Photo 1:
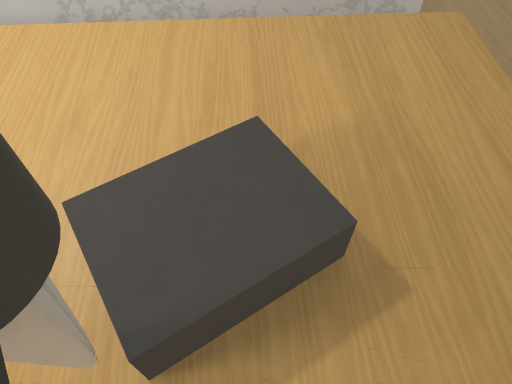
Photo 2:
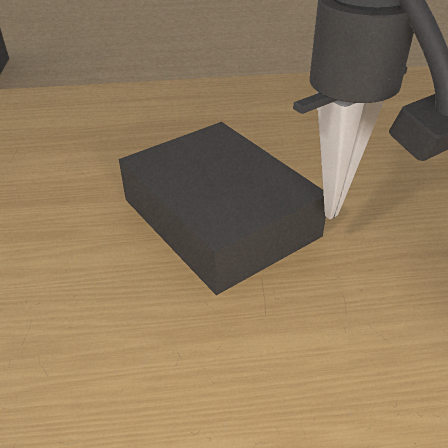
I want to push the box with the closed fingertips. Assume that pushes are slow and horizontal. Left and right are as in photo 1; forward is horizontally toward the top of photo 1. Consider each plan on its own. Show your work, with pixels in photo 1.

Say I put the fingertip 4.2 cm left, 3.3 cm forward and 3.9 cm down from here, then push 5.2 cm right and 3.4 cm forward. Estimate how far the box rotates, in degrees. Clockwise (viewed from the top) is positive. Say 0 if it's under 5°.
Center of mass: (210, 230)
Path: (63, 324) to (142, 280)
The line of the push goes through the center of mass.
That leaves almost no lever to turn it.
Answer: 0

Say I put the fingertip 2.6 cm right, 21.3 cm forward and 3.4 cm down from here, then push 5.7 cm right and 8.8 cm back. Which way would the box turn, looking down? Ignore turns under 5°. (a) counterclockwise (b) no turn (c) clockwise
Center of mass: (210, 230)
Path: (183, 140) to (238, 214)
Looking along the push, its line passes 3.1 cm left of the center of mass.
Pushing on the left turns it clockwise.
Answer: c

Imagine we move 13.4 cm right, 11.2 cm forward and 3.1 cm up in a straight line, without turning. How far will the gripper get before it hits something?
Path of the gripper's tip: (91, 359) to (307, 179)
Height above the table: 4.7 cm to 7.9 cm
After 1.6 cm, a finger hits the box at (118, 336).
Answer: About 1.6 cm

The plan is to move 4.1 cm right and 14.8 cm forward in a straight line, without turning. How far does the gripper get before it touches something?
Path of the gripper's tip: (91, 359) to (186, 168)
Height above the table: 4.7 cm to 4.7 cm
After 2.1 cm, a finger hits the box at (111, 320).
Answer: About 2.1 cm

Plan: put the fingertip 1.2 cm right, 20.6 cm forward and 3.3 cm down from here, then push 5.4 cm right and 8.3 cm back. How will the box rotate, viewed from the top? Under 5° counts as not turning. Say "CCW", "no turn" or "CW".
Center of mass: (210, 230)
Path: (168, 144) to (218, 215)
Looking along the push, its line passes 1.6 cm left of the center of mass.
Pushing on the left turns it clockwise.
Answer: CW
